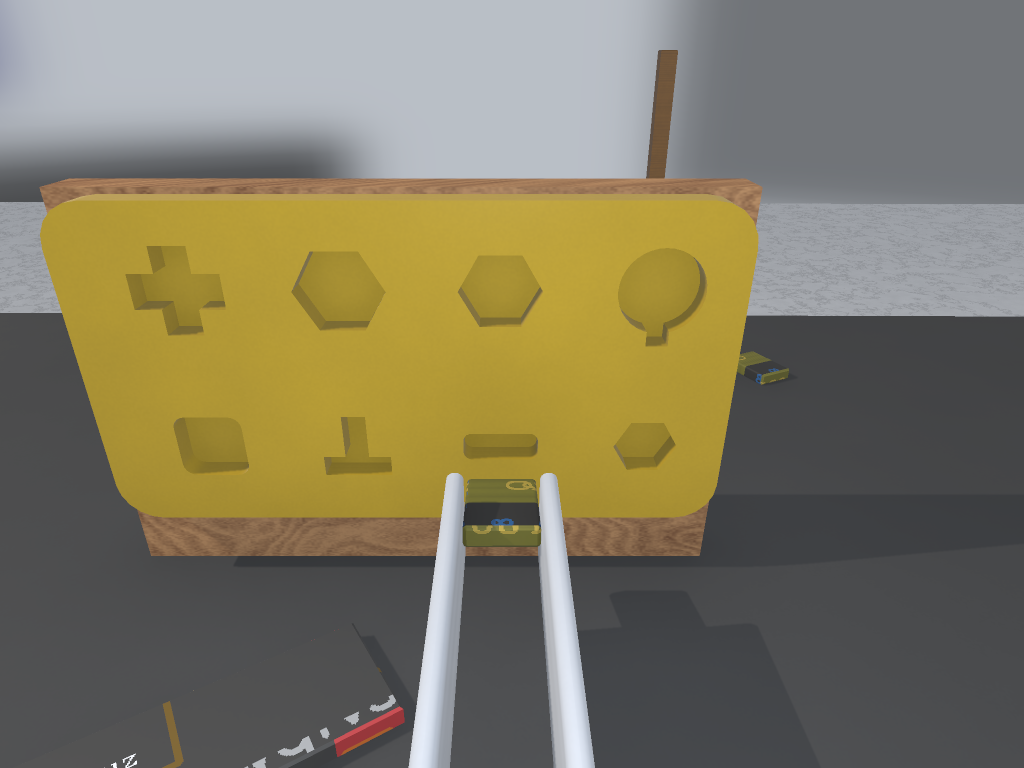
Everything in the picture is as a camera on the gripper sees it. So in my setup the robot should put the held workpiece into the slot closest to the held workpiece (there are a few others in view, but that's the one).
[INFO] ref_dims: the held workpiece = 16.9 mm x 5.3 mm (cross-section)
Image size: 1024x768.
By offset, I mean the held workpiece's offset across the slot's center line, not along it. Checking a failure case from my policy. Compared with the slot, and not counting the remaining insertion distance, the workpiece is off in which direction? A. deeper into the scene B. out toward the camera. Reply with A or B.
A
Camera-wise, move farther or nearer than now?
Nearer
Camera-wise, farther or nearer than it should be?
Farther
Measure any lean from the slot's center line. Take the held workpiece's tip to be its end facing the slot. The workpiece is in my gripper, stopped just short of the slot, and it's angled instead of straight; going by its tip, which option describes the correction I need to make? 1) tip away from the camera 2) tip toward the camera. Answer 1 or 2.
2
